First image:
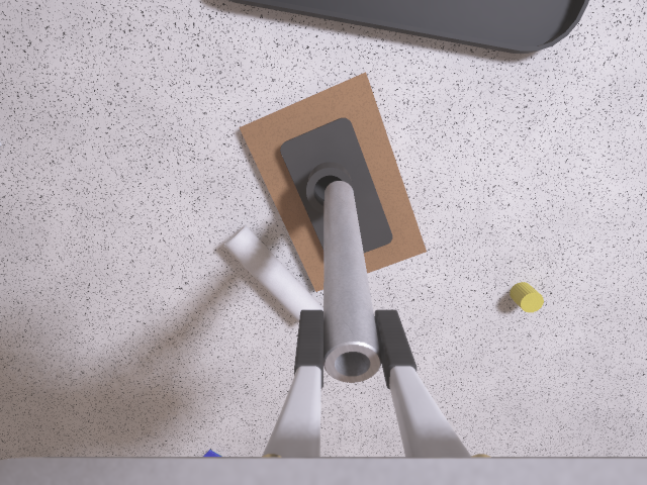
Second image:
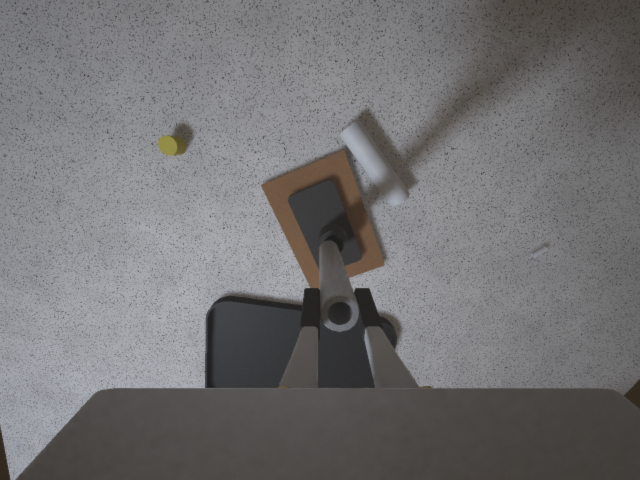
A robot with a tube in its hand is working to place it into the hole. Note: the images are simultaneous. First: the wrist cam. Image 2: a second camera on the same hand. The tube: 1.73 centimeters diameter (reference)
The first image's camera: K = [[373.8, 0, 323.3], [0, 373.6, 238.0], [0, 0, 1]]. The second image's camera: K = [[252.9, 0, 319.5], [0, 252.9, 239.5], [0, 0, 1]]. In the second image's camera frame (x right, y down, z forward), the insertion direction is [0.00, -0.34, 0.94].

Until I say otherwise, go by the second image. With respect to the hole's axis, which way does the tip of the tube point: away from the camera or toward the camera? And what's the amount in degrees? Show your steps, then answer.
Tip at (328, 249)
50 mm back along its center line: (331, 264)
If it were straight, that would be at (331, 275)
The difference has a component of 10.3 px toward the camera
At about 1.23 px/mm, that's 10.3 / 1.23 = 8.4 mm
Its tail end leans asin(8.4 / 50) = 10° that way, so its tip points away from the camera
So: away, 10°
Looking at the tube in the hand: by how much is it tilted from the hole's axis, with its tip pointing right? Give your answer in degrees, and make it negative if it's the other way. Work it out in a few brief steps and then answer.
Tip at (328, 249)
50 mm back along its center line: (331, 264)
If it were straight, that would be at (331, 275)
The difference has a component of 1.6 px right
At about 1.37 px/mm, that's 1.6 / 1.37 = 1.2 mm
Its tail end leans asin(1.2 / 50) = 1° that way, so its tip points left
So: -1
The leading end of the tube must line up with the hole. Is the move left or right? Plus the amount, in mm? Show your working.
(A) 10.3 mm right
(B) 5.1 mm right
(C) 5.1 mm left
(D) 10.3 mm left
Tip at (328, 249), hole at (333, 245)
Gap along the axis ≈ 9.9 mm
Pushed straight in, it lands at (328, 245)
Its miss has a component of 5.3 px left
Scale that way ≈ 1.04 px/mm
Offset = 5.3 / 1.04 = 5.1 mm
So: B
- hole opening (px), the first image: (330, 191)
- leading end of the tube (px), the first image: (338, 194)
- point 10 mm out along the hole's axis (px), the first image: (330, 195)
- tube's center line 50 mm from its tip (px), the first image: (342, 236)
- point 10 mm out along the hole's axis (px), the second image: (334, 249)
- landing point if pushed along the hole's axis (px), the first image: (338, 190)
